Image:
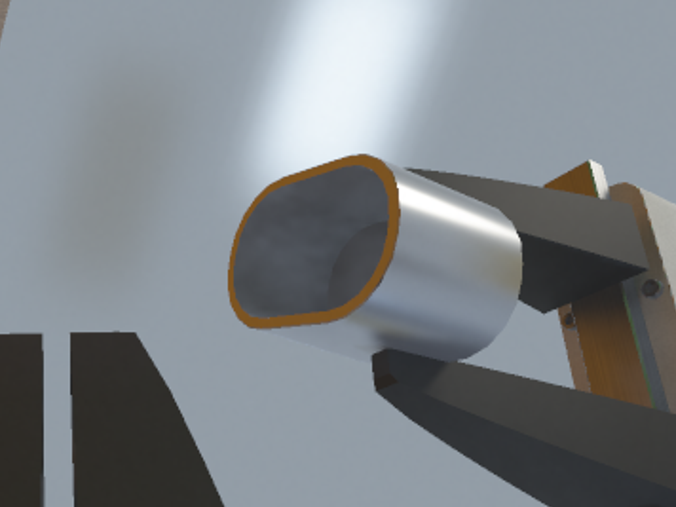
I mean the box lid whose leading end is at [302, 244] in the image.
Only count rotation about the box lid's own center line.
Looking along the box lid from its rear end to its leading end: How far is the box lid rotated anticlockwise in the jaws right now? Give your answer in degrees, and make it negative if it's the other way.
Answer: 17

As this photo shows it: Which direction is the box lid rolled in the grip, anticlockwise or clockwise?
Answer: Clockwise

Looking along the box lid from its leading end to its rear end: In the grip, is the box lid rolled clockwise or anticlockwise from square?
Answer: Clockwise

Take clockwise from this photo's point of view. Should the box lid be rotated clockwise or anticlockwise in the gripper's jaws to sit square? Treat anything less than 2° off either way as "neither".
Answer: Anticlockwise
